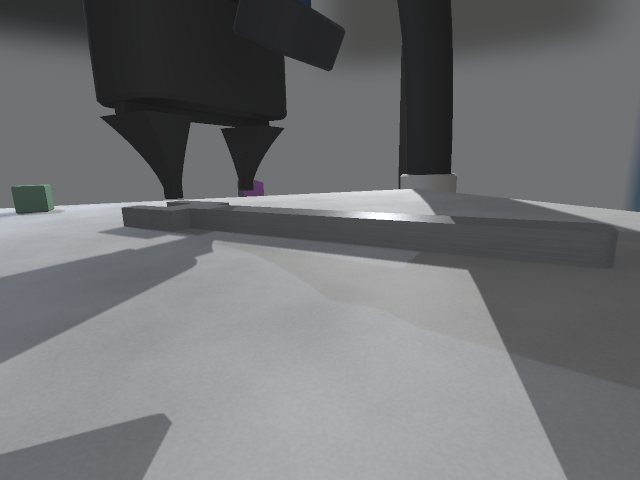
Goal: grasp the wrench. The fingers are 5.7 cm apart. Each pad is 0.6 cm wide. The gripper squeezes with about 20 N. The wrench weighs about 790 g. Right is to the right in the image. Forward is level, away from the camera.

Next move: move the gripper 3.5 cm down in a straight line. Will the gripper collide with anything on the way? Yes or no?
Yes
